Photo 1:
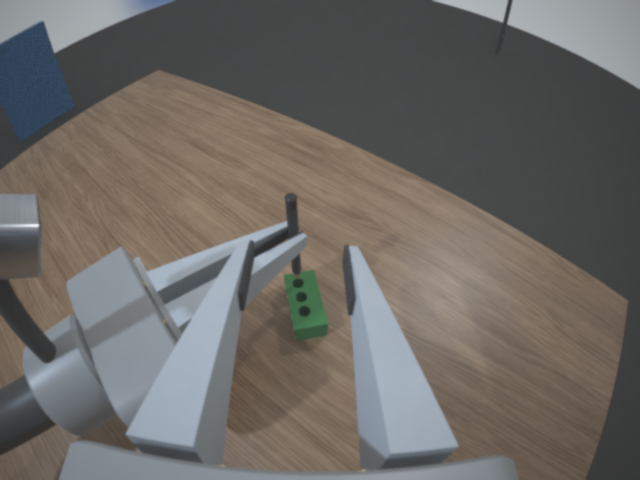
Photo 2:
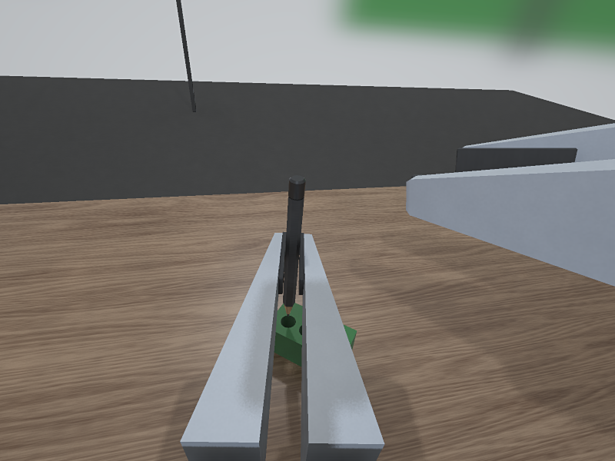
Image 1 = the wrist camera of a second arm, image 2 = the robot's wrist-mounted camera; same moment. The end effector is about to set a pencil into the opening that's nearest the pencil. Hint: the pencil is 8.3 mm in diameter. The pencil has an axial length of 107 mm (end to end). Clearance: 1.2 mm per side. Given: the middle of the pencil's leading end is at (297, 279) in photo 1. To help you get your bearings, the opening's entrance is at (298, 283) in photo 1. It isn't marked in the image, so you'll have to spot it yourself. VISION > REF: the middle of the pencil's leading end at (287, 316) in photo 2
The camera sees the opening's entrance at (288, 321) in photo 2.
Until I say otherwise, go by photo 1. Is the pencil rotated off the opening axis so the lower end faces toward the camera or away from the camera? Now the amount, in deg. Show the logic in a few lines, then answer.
Lower end at (297, 279)
50 mm back along its center line: (294, 247)
If it were straight, that would be at (295, 245)
The difference has a component of 1.3 px toward the camera
At about 1.0 px/mm, that's 1.3 / 1.0 = 1.3 mm
Its upper end leans asin(1.3 / 50) = 1° that way, so its lower end points away from the camera
Final answer: 1° away

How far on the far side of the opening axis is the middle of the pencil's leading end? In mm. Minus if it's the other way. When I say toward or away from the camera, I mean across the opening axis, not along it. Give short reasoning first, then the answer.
Photo 1: lower end at (297, 279), opening at (298, 283)
Photo 2: lower end at (287, 316), opening at (288, 321)
Let g be the gap along the axis, d the offset away from photo 1's camera, and s the offset to the right in photo 1
s ≈ -0.2 mm
In photo 1 it looks 3.4 mm out along the axis: 0.53 g + 0.85 d = 3.4
In photo 2 it looks -0.4 mm across the axis (right is positive): -0.82 d + 0.57 s = -0.4
Solving: g = 5.9 mm, d = 0.3 mm
Final answer: 0.3
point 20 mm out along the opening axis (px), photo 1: (297, 271)
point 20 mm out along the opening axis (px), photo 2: (289, 302)
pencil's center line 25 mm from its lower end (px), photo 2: (289, 291)
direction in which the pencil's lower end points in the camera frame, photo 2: [-0.08, 0.80, 0.59]
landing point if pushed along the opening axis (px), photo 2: (287, 321)
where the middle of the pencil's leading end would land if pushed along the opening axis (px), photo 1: (297, 282)
